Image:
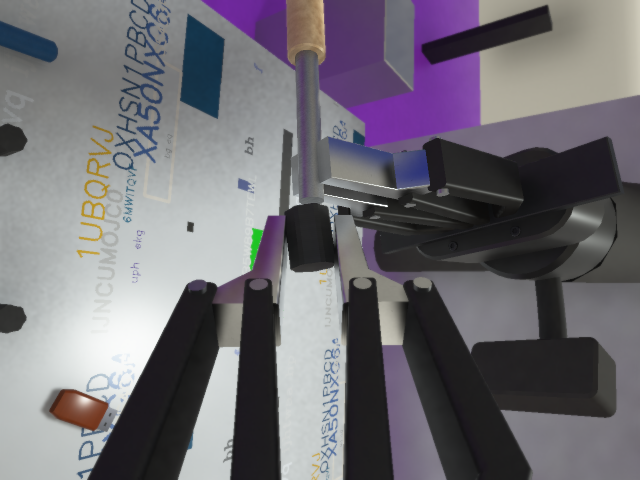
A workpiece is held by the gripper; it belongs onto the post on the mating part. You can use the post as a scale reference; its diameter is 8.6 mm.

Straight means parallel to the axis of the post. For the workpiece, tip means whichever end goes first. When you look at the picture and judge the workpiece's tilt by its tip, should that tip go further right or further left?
The tip should go further right.
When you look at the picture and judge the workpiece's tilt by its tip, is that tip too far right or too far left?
The tip is too far left.
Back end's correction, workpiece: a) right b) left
b
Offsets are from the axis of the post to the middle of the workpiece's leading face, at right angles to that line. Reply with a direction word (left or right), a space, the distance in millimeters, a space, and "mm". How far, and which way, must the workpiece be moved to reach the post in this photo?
right 2.0 mm
